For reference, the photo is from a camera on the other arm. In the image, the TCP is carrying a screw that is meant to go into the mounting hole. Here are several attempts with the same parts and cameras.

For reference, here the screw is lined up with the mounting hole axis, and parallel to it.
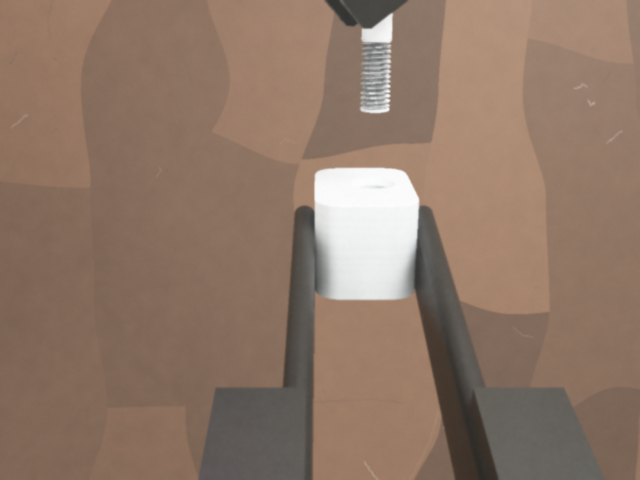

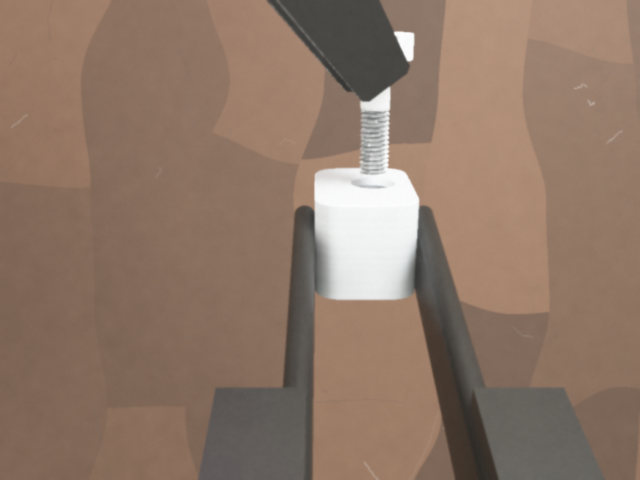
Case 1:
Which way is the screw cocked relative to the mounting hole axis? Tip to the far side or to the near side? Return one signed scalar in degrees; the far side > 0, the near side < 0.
0
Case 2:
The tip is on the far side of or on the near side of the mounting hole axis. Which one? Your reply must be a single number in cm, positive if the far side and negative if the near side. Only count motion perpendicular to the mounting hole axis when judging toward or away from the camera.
-0.05
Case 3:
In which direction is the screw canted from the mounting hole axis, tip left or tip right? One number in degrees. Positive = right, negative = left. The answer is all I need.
0
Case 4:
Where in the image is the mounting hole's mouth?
(372, 183)
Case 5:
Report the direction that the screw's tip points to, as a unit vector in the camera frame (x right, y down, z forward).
[0.00, 0.94, 0.33]

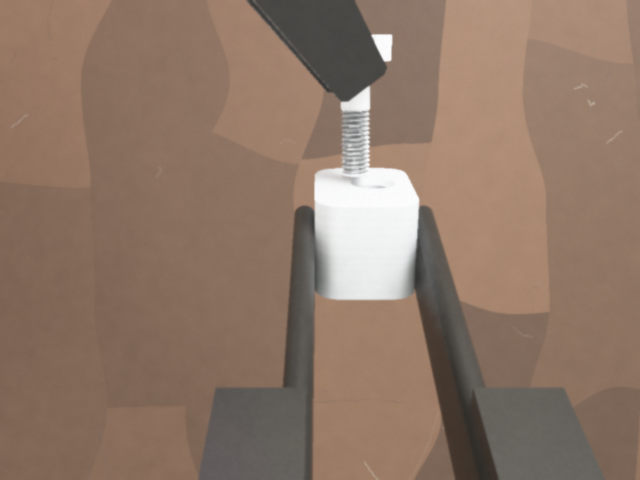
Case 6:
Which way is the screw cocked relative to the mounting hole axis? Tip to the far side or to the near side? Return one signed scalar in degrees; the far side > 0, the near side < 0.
-2
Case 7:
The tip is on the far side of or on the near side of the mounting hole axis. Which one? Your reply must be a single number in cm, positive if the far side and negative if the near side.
+0.18
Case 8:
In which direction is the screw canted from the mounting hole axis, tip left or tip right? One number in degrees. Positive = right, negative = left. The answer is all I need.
+1
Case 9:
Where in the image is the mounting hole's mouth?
(372, 183)
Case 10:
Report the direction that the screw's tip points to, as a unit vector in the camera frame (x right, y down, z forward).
[0.02, 0.96, 0.29]

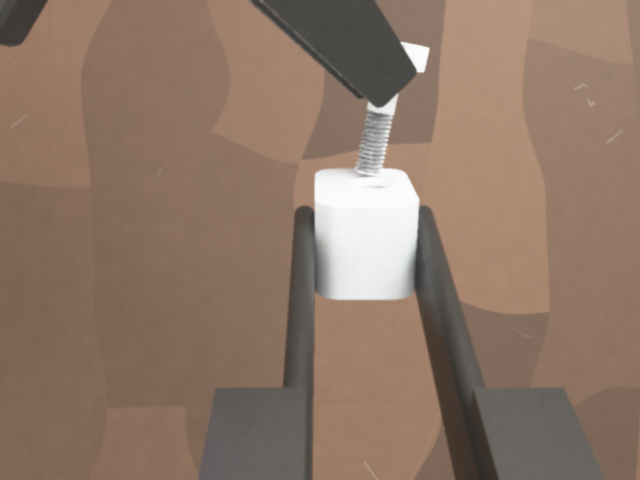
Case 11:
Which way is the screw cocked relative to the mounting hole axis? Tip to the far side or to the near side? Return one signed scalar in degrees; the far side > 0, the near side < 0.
-2
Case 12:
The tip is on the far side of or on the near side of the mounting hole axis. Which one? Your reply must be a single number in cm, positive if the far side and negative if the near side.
+0.97
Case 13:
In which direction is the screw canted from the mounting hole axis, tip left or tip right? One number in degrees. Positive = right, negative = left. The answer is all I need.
-10
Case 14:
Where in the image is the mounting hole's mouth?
(372, 183)
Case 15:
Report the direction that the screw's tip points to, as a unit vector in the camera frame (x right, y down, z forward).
[-0.18, 0.94, 0.30]

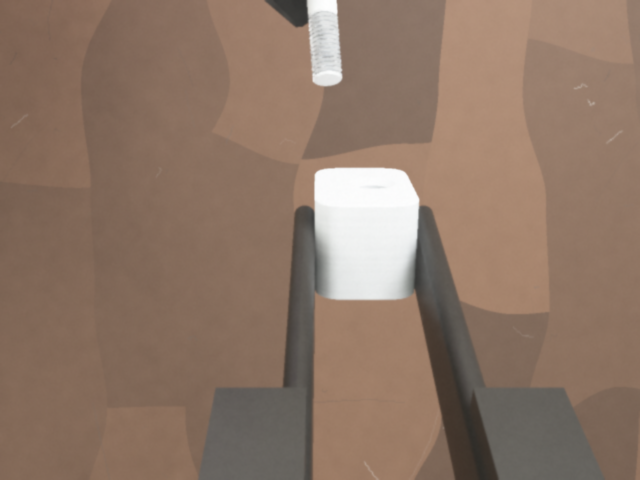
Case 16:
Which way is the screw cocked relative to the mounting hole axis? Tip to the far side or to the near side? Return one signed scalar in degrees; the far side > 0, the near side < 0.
-31
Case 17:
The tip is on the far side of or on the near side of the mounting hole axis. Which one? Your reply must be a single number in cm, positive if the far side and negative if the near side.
-0.17
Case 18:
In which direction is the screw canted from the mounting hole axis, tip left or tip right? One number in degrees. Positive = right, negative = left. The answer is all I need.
+5
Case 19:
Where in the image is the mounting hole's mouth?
(372, 183)
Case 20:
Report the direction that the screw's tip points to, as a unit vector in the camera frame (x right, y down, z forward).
[0.07, 0.98, -0.20]

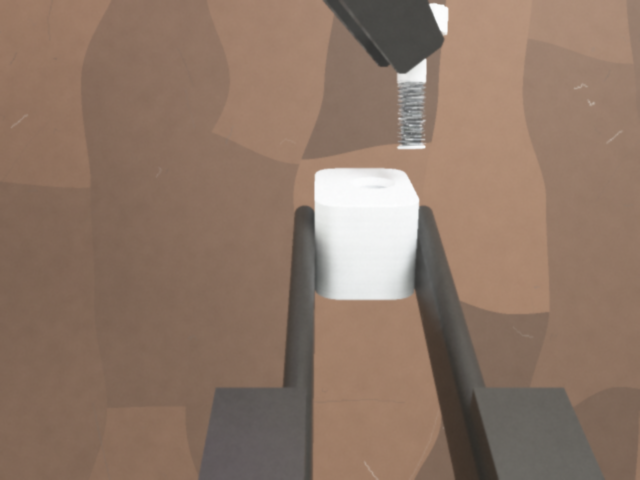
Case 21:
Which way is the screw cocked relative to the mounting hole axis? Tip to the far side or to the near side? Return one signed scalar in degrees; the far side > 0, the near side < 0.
-12
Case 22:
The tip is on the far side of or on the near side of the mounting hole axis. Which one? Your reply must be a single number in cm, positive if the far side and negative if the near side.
+0.47
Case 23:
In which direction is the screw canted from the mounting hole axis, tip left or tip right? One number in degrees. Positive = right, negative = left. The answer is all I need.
+2
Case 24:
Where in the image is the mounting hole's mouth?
(372, 183)
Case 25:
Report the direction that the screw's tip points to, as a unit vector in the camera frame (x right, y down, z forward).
[0.01, 0.99, 0.13]

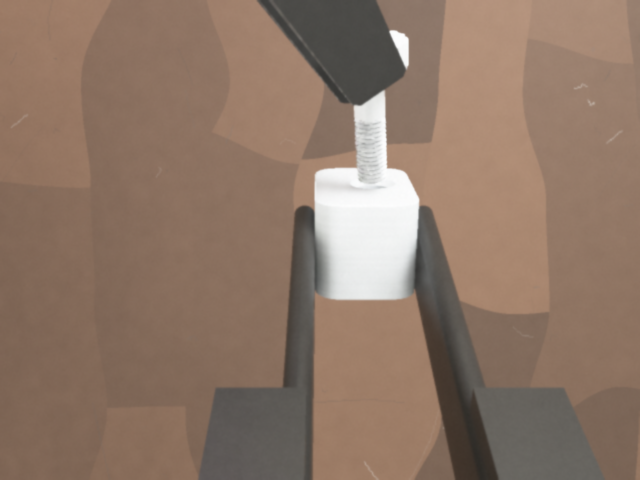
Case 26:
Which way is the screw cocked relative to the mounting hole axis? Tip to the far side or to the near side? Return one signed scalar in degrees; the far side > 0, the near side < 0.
+14
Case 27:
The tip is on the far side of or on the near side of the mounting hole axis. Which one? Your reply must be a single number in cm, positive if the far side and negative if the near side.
-0.70
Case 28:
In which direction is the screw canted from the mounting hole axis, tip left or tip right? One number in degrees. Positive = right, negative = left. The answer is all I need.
+3
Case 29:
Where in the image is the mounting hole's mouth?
(372, 183)
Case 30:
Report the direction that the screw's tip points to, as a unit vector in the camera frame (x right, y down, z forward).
[0.07, 0.83, 0.55]

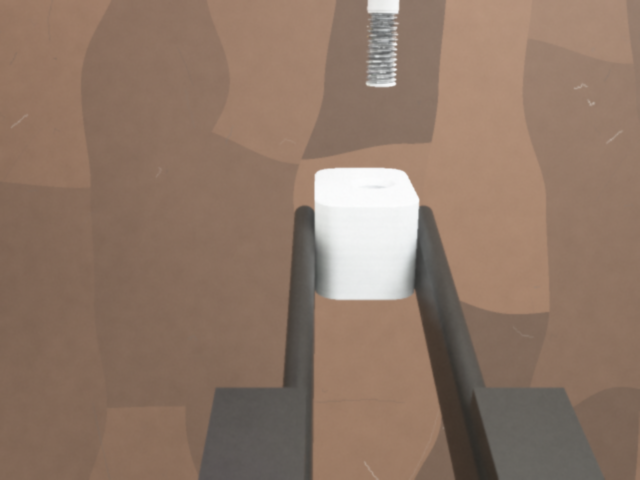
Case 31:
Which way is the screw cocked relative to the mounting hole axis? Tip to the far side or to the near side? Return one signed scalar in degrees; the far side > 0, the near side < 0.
0
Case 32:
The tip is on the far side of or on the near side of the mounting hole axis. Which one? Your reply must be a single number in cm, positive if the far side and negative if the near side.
-0.33
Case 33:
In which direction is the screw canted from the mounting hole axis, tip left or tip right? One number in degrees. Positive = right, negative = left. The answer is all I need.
0
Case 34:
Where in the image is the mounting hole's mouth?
(372, 183)
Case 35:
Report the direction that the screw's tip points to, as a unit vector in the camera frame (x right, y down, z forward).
[0.00, 0.94, 0.33]
